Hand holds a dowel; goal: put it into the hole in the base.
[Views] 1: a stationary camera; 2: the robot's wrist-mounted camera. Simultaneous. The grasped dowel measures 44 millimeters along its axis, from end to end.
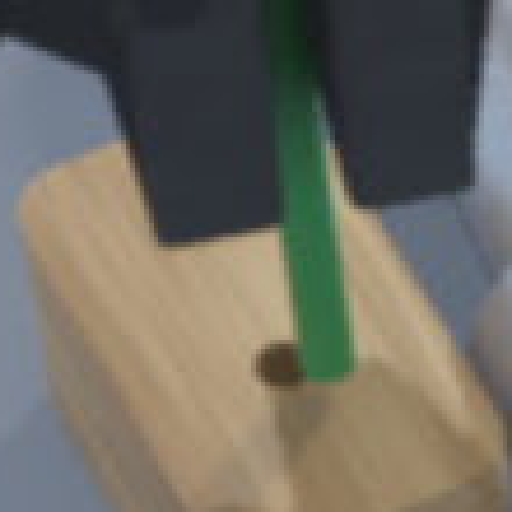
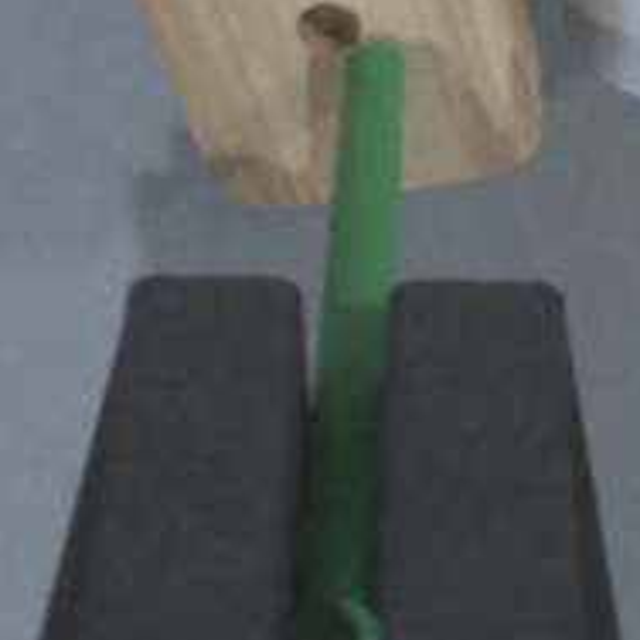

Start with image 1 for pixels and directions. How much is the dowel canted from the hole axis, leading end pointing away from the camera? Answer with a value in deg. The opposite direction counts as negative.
-6
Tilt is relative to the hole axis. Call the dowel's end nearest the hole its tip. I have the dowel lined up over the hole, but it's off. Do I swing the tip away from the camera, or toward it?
Away from the camera.
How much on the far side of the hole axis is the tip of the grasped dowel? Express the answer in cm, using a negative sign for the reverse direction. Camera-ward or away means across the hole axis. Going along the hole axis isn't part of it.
-0.16
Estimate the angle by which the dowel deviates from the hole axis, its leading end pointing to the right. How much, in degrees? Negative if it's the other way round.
+1
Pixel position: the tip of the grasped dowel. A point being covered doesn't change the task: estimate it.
[328, 362]
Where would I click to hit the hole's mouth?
[283, 364]
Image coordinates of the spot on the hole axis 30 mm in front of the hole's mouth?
[248, 107]
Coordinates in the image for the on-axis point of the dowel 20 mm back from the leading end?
[299, 173]
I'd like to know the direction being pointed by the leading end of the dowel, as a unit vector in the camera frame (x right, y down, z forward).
[0.05, 0.58, 0.81]
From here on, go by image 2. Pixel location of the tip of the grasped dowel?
[374, 67]
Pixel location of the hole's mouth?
[328, 28]
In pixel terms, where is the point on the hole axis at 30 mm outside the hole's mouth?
[299, 395]
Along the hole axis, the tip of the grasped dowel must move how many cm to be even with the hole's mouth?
0.17 cm
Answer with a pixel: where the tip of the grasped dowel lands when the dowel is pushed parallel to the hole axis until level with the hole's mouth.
[375, 50]
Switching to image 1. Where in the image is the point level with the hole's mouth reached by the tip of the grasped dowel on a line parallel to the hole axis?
[330, 376]
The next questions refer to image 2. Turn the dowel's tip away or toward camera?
toward
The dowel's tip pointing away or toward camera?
away
